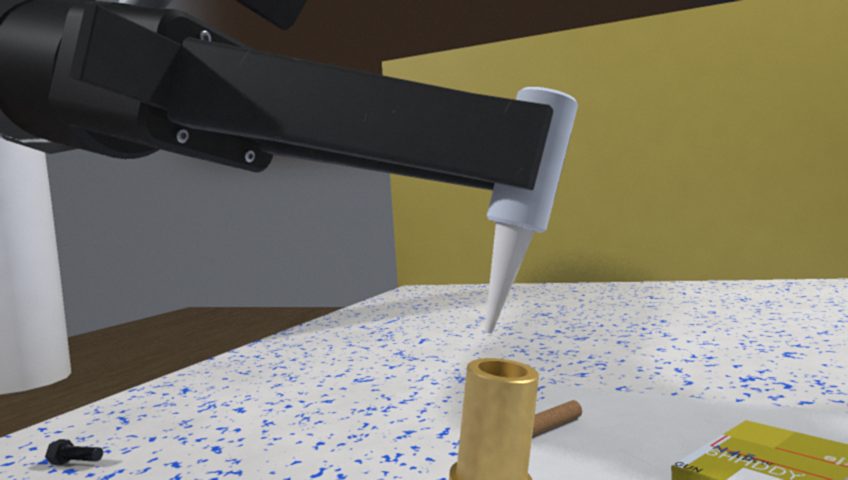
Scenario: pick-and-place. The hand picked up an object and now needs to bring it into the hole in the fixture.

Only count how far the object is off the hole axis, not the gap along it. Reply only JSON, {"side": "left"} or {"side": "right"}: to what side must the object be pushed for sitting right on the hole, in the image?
{"side": "right"}
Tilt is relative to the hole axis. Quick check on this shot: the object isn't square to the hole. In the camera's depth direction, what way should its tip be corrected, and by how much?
Away from the camera, 5.4°
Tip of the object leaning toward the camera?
Yes
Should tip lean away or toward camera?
away
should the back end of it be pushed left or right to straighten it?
left
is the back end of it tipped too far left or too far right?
right
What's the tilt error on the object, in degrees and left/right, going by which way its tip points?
8.0° left
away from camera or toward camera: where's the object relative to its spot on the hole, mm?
away from camera, 1.5 mm
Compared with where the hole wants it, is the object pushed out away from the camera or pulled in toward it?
Pushed out
